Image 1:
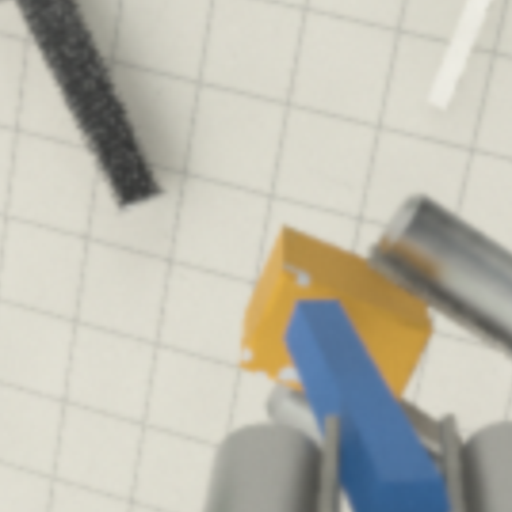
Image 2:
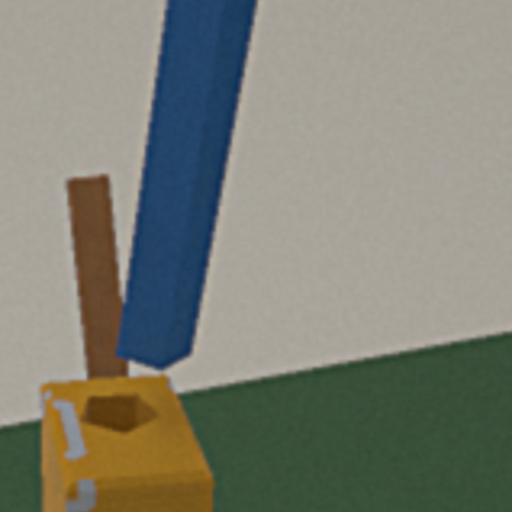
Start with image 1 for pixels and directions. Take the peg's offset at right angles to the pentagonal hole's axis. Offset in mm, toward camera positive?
5.4 mm
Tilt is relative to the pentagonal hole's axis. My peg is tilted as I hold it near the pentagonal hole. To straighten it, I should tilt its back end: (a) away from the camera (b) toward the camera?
a
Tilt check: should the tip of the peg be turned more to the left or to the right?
right
